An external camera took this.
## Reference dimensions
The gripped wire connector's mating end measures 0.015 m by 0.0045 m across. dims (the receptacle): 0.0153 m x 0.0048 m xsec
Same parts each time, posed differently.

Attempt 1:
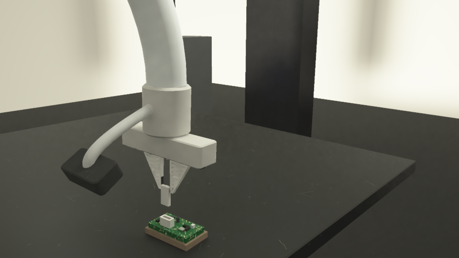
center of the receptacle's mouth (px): (166, 217)
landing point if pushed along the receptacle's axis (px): (166, 217)
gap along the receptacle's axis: 21.2 mm

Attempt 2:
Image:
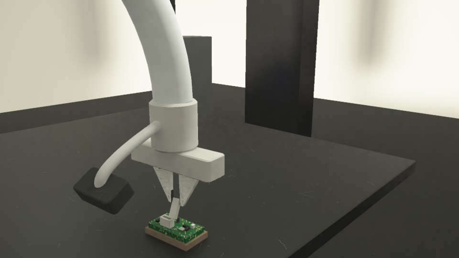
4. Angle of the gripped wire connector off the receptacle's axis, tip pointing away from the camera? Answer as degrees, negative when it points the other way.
-25.4
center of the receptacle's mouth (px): (166, 217)
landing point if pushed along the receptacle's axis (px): (172, 220)
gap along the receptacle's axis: 3.5 mm

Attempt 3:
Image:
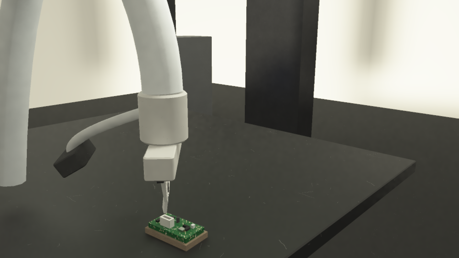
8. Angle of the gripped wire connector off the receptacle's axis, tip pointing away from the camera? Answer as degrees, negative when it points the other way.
7.4
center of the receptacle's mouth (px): (166, 217)
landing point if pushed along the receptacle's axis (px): (164, 218)
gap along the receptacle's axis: 13.1 mm

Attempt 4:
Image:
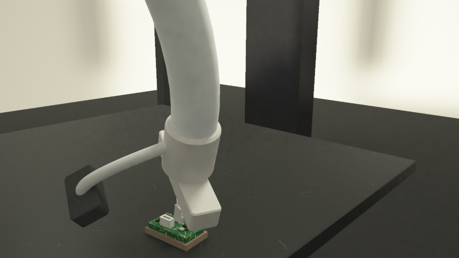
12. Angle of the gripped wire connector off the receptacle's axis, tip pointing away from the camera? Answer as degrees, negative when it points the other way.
23.8
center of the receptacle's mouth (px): (166, 217)
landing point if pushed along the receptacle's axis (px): (178, 223)
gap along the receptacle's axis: 4.7 mm

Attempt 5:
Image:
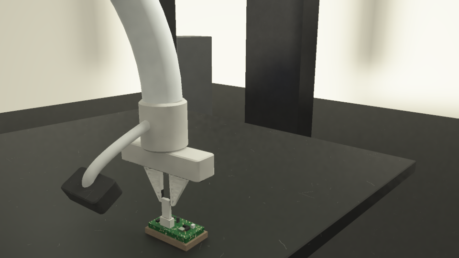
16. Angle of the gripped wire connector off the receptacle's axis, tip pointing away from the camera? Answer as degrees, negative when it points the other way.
0.0
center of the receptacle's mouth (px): (166, 217)
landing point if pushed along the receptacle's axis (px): (166, 217)
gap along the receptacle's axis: 0.1 mm

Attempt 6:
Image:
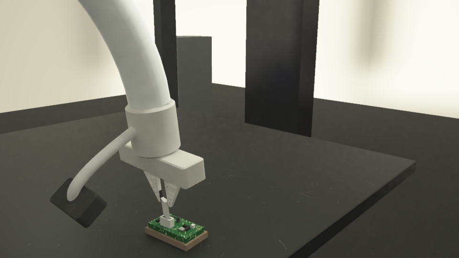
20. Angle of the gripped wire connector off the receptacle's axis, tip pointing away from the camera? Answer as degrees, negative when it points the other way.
5.4
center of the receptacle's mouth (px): (166, 217)
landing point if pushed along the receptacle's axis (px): (166, 217)
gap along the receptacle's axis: 0.8 mm
